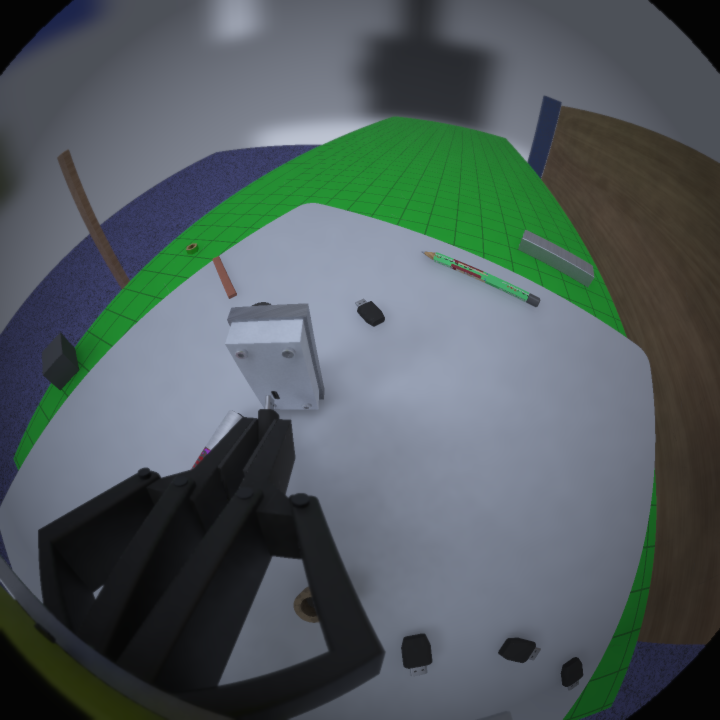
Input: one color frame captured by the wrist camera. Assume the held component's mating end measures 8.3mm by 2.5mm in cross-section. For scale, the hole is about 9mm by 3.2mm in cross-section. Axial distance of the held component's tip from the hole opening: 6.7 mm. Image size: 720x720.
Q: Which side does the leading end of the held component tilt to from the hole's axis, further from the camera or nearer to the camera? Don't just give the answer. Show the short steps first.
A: If it were straight, the held component would be seen about 64° from end-on
It's seen about 73° from end-on
Its back end leans 73 - 64 = 9° further from the camera, so its leading end points nearer to the camera
Final answer: Nearer
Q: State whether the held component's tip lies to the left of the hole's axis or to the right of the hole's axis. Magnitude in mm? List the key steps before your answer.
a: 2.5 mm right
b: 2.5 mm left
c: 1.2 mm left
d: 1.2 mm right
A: Leading end at [269, 397], hole at [275, 395]
Gap along the axis ≈ 6.7 mm
Pushed straight in, it lands at [271, 384]
Its miss has a component of 5.2 px to the left
Scale that way ≈ 2.05 px/mm
Offset = 5.2 / 2.05 = 2.5 mm
Final answer: b
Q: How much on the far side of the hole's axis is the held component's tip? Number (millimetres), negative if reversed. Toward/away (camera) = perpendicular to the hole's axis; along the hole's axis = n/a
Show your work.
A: Leading end at [269, 397], hole at [275, 395]
Gap along the axis ≈ 6.7 mm
Pushed straight in, it lands at [271, 384]
Its miss has a component of 9.7 px nearer to the camera
Scale that way ≈ 0.95 px/mm
Offset = 9.7 / 0.95 = 10.2 mm
Final answer: -10.2
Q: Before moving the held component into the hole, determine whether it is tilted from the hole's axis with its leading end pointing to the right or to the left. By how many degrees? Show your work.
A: Leading end at [269, 397]
10 mm back along its center line: [268, 418]
If it were straight, that would be at [267, 417]
The difference has a component of 1.8 px to the right
At about 2.24 px/mm, that's 1.8 / 2.24 = 0.8 mm
Its back end leans asin(0.8 / 10) = 5° that way, so its leading end points to the left
Final answer: 5° left
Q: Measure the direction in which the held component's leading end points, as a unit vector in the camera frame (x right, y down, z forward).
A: [-0.06, -0.90, 0.44]
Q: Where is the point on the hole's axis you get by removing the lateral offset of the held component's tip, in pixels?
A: [274, 407]
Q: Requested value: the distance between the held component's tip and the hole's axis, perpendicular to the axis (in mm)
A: 10.5
